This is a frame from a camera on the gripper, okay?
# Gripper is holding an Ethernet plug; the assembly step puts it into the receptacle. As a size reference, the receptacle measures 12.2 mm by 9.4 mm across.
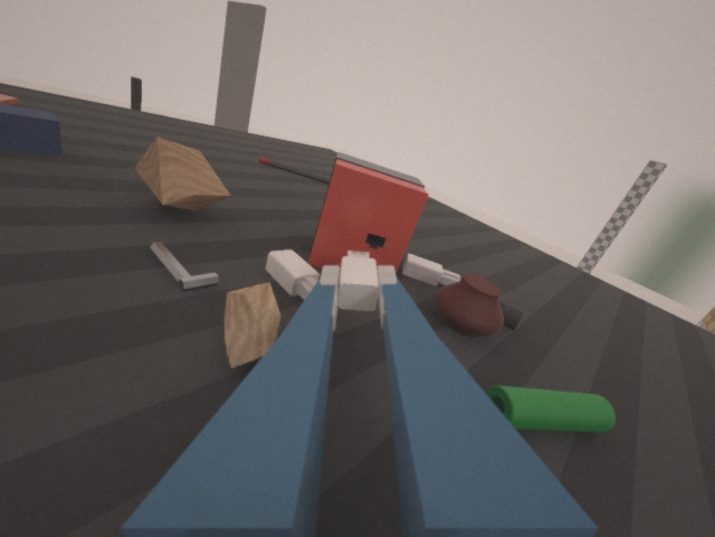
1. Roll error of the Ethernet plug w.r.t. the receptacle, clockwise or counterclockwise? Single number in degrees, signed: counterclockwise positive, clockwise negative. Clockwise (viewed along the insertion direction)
13

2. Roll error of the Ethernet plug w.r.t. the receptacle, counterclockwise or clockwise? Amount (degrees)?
13 degrees counterclockwise
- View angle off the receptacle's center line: 21 degrees
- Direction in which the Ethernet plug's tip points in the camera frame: [0.00, -0.44, 0.90]

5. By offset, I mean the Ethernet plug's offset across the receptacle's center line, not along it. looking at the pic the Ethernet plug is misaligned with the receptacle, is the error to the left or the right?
to the left

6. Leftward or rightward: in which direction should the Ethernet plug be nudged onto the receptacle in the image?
Rightward
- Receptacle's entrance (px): (375, 240)

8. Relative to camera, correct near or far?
Far

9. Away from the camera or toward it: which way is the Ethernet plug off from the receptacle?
toward
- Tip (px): (358, 256)

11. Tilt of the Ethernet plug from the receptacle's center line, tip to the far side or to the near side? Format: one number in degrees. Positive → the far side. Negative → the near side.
0
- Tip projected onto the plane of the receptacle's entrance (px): (358, 237)
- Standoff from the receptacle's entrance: 30 mm
